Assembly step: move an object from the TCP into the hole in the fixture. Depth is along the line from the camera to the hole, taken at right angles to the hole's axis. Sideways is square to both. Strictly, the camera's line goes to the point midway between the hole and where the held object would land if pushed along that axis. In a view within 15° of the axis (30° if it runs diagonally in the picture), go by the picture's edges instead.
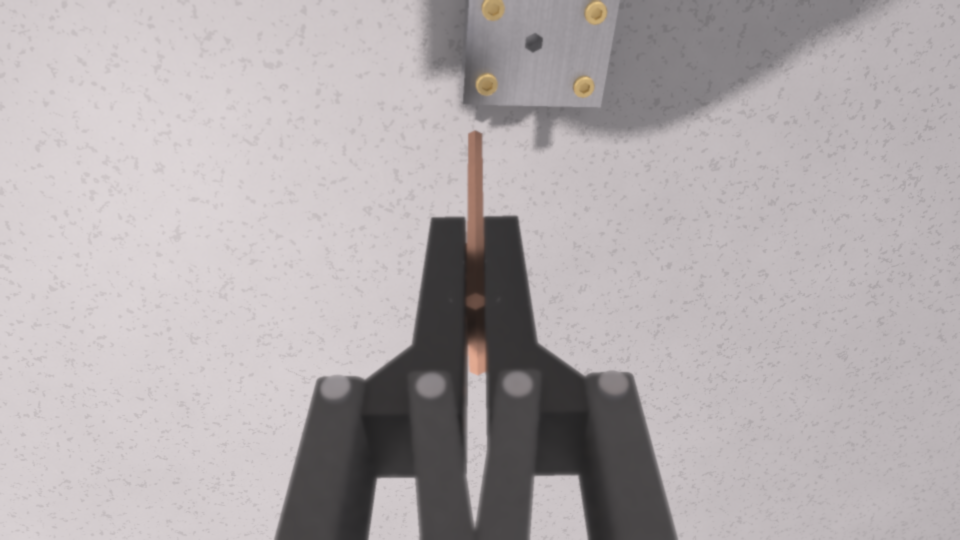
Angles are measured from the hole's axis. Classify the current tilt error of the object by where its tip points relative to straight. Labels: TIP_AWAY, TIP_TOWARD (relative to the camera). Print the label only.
TIP_TOWARD
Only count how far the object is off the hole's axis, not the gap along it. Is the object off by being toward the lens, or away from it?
Away from the lens, 15.2 mm.
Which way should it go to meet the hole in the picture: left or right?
Right
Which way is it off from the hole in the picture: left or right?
Left
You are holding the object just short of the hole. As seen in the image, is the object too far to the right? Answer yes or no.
No
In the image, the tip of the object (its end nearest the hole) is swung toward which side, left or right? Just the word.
right
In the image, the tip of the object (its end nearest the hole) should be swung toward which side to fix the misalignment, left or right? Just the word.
left
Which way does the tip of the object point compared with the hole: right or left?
Right
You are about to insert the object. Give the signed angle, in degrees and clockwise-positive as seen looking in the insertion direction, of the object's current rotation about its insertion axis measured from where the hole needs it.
-6°
